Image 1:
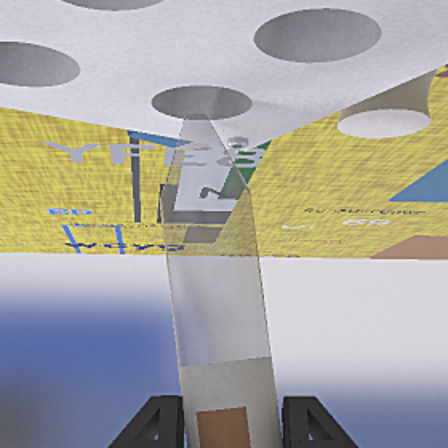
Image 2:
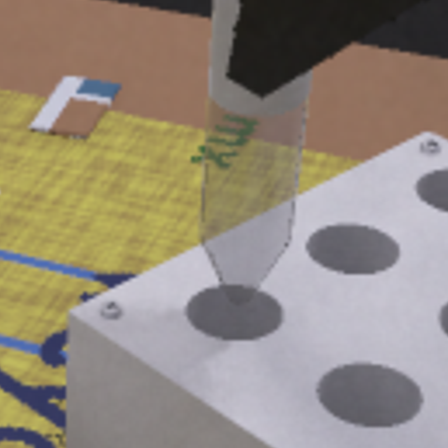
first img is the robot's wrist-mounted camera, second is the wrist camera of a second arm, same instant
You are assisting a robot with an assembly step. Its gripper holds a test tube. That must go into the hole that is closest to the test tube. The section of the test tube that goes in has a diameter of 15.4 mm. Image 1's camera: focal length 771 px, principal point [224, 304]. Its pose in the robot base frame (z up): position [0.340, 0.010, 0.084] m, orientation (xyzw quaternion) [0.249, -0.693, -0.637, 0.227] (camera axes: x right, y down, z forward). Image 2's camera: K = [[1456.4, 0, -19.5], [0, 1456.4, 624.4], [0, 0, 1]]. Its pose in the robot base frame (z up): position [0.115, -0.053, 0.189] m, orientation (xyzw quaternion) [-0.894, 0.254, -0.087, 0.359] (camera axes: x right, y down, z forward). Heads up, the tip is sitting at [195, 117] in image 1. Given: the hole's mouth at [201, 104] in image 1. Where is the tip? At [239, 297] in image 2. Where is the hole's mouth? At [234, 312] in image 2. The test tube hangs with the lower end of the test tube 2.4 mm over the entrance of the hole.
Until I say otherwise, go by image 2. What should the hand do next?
Tilt the test tube's tail end 7° to the far side, pivoting on its tip. Shift the test tube 1 mm to the near side. Then guide it straight in.
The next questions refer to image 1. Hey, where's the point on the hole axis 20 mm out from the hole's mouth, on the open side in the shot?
[201, 220]
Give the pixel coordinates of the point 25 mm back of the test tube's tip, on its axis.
[213, 262]
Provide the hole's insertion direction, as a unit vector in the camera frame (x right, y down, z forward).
[0.00, -1.00, 0.08]
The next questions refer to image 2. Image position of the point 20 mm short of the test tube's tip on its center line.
[247, 203]
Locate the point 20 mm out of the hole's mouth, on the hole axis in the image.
[246, 211]
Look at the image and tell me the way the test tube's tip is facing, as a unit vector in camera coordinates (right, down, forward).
[0.07, 0.60, 0.80]
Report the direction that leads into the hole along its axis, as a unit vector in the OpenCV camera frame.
[0.03, 0.69, 0.73]
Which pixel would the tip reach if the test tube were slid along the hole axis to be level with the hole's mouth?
[237, 309]
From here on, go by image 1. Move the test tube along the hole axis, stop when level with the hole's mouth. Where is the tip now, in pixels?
[195, 103]
